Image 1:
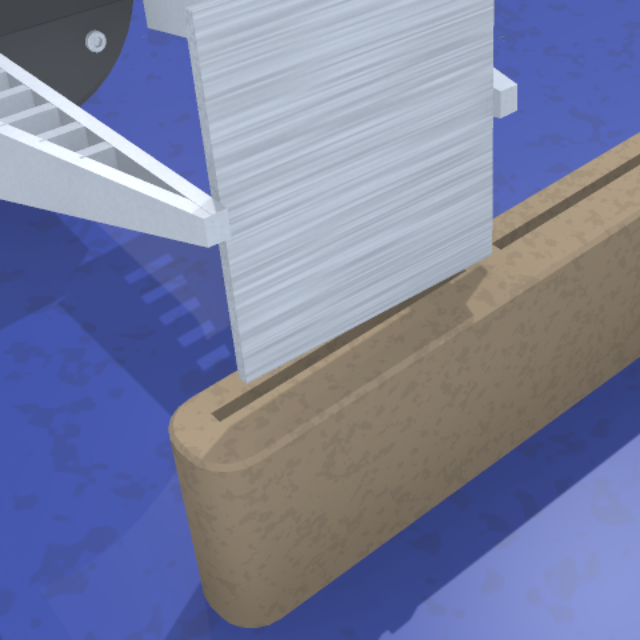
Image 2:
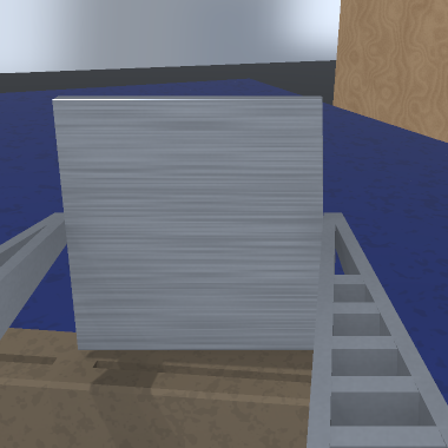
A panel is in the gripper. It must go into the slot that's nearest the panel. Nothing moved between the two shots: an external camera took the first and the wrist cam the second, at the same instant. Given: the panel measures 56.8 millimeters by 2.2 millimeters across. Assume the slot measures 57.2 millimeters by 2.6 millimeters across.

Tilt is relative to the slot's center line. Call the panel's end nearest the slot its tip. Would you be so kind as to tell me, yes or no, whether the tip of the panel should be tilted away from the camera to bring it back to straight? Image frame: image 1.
Yes
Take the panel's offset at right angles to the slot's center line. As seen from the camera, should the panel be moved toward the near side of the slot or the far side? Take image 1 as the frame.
near
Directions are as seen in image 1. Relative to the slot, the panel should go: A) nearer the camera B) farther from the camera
A
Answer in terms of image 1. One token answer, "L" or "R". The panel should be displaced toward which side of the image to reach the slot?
L
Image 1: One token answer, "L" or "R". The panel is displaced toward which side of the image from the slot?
R
